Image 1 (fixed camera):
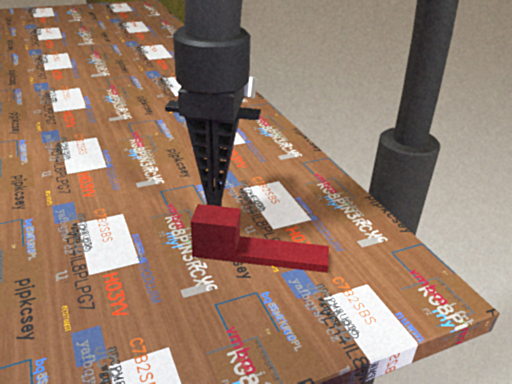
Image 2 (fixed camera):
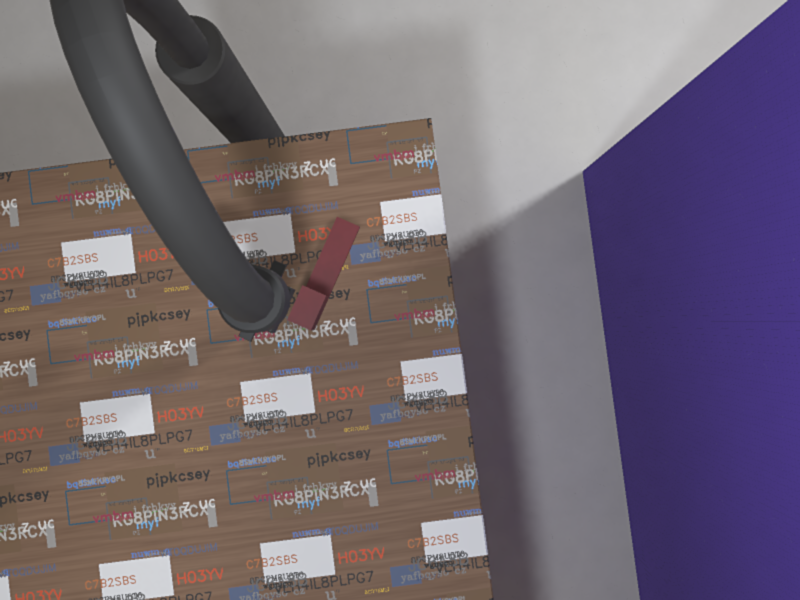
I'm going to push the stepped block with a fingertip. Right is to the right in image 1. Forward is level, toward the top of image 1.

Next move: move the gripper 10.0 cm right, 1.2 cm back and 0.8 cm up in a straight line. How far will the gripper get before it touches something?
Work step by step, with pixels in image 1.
Path of the gripper's tip: [214, 207] to [304, 211]
Height above the table: 3.0 cm to 3.8 cm
Nothing is in the way.
Answer: All the way
